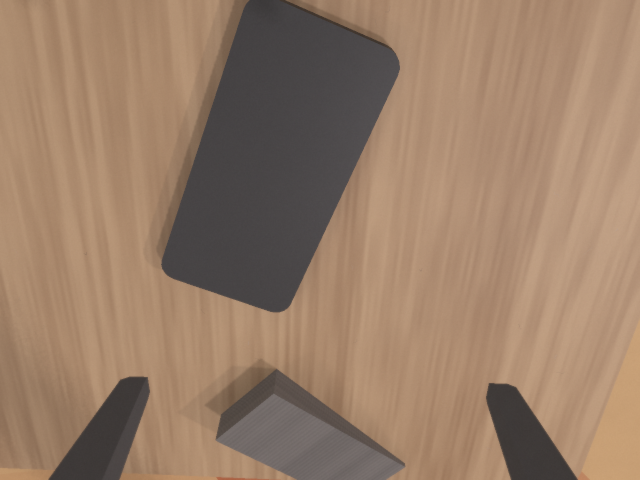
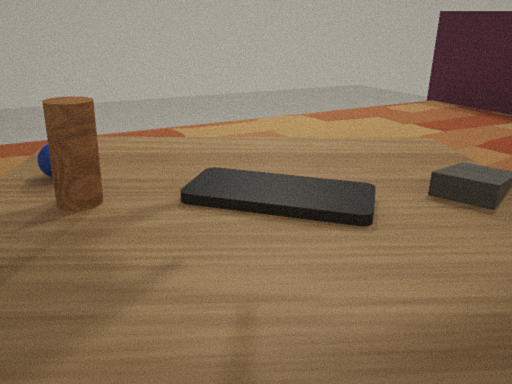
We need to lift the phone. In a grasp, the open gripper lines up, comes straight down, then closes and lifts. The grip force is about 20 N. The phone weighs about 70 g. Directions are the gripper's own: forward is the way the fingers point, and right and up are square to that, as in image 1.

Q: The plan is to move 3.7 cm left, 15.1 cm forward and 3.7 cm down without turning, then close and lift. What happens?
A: It's held firmly, and lifts cleanly.

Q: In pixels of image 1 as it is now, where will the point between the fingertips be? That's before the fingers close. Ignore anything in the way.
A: (248, 232)

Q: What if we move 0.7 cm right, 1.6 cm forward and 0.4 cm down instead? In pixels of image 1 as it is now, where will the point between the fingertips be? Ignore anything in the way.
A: (343, 356)
